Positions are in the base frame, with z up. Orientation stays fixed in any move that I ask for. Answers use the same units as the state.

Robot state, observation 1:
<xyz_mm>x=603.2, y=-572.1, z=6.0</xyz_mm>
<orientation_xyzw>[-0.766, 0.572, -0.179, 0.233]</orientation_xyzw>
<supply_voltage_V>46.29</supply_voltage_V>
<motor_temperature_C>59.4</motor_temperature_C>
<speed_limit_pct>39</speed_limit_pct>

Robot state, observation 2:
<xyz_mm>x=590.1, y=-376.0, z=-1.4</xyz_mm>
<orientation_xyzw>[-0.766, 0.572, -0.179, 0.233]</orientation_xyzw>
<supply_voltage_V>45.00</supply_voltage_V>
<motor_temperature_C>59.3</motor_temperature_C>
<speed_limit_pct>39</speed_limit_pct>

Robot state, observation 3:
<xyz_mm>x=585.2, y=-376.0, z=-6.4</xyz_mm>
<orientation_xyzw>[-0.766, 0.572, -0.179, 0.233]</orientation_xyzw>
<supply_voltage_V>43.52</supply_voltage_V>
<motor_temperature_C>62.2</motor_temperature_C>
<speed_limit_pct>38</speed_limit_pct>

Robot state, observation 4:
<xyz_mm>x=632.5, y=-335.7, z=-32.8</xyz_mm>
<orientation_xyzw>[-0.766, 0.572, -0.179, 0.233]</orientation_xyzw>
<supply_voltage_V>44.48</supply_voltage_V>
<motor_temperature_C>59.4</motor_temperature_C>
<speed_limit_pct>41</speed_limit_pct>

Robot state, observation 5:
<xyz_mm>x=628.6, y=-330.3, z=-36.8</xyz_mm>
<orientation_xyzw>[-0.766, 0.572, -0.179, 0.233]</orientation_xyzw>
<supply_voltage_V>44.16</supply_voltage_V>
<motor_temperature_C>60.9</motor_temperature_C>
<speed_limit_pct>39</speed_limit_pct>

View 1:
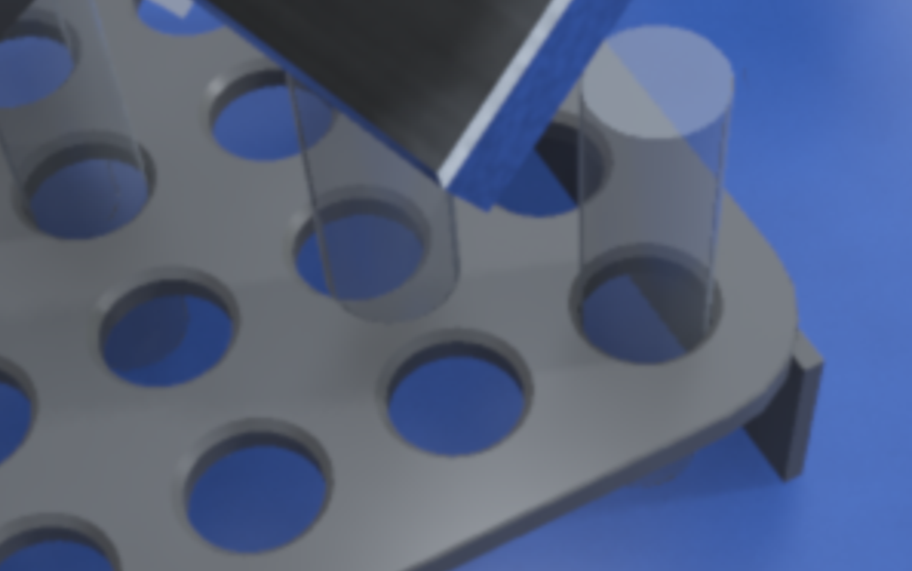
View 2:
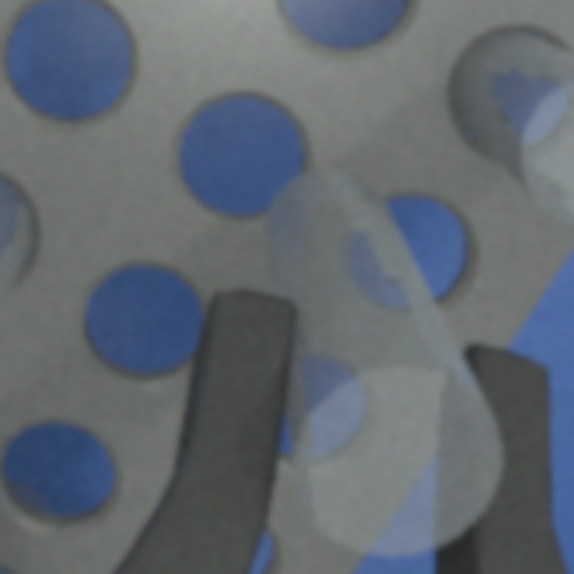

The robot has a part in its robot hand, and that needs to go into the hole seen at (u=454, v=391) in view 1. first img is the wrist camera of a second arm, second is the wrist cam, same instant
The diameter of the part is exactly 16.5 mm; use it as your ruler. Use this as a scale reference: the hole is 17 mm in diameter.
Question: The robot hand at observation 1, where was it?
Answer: x=603.2, y=-572.1, z=6.0
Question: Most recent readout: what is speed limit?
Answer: 39%
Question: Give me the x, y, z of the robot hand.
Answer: x=628.6, y=-330.3, z=-36.8
